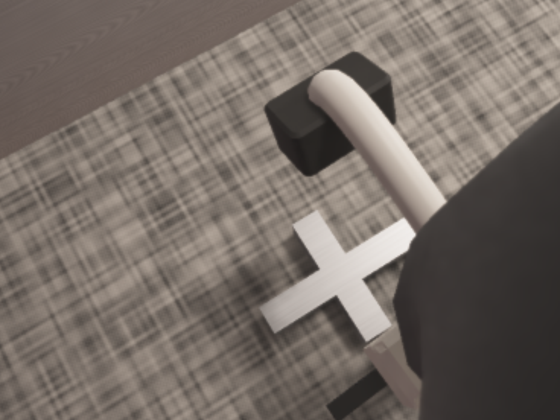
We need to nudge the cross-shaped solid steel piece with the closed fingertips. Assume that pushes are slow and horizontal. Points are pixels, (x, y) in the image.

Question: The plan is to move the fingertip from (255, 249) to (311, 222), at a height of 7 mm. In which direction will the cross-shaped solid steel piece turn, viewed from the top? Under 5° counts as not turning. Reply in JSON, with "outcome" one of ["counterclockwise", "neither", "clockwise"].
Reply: {"outcome": "clockwise"}
